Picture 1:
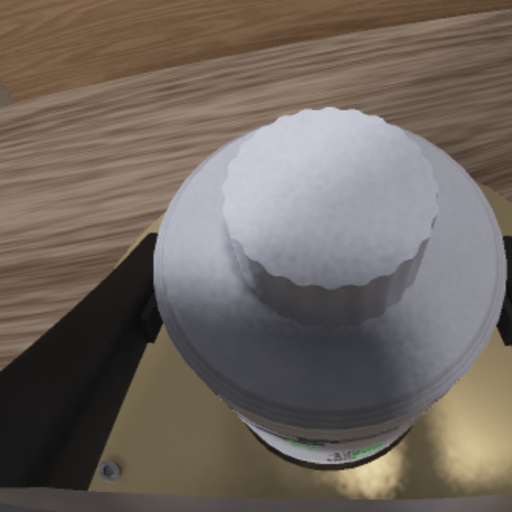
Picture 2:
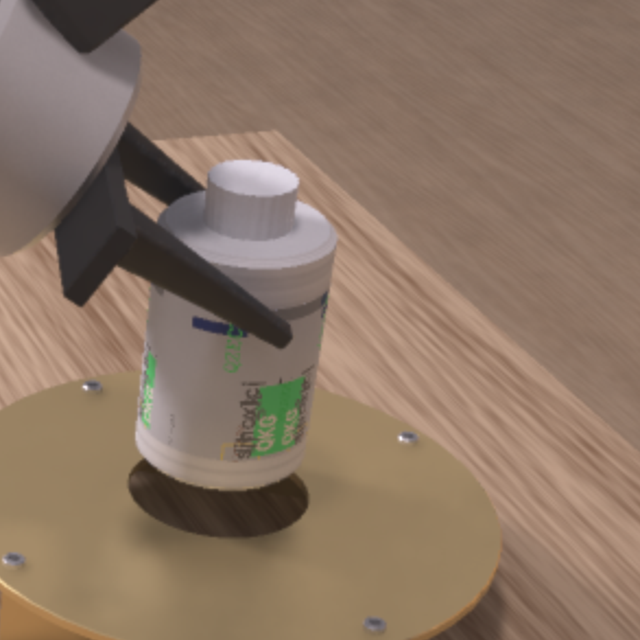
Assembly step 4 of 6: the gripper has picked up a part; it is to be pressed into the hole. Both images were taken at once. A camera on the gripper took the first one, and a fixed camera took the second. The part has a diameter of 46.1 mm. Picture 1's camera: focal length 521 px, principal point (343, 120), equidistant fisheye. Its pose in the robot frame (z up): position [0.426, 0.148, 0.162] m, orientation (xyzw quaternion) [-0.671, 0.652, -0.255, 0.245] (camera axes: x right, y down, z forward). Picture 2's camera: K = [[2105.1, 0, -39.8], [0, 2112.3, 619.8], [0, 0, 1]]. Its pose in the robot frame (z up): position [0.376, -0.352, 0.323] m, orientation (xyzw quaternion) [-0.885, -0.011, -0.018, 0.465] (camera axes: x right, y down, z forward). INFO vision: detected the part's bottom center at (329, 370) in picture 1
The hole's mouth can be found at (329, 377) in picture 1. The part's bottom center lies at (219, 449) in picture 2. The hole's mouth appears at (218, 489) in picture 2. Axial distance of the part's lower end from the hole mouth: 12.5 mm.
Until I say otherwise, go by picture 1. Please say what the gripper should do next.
It's lined up and straight, so slide it straight in.
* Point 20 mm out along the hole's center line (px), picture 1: (329, 357)
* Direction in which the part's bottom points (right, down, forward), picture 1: [-0.02, 0.66, 0.75]
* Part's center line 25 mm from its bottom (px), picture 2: (229, 368)
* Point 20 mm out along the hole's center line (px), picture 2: (226, 426)
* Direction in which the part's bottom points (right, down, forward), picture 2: [-0.04, 0.82, 0.57]
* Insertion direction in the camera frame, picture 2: [-0.04, 0.82, 0.57]
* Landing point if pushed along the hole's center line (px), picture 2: (214, 489)
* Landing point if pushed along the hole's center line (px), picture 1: (329, 381)
